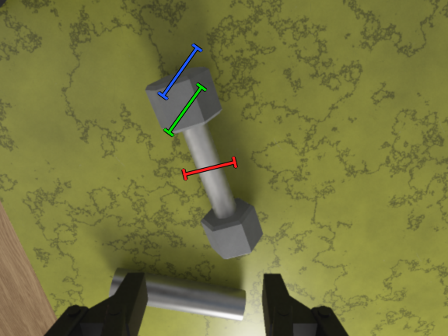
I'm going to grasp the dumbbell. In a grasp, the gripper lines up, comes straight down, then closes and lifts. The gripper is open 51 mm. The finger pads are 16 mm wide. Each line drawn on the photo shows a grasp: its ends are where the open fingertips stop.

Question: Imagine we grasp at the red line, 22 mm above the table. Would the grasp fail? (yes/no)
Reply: no
